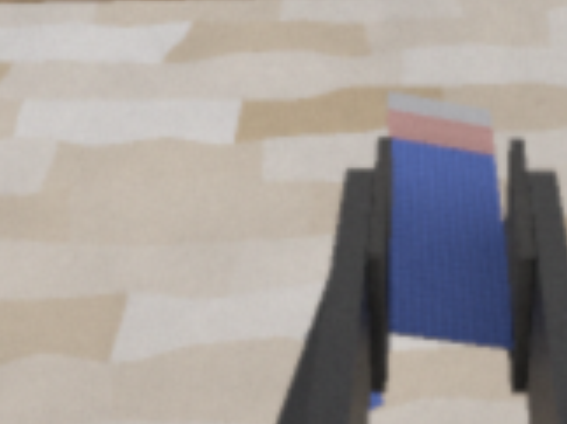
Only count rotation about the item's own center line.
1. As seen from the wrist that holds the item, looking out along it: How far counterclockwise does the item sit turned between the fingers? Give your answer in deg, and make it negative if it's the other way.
-15
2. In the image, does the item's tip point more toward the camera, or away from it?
away
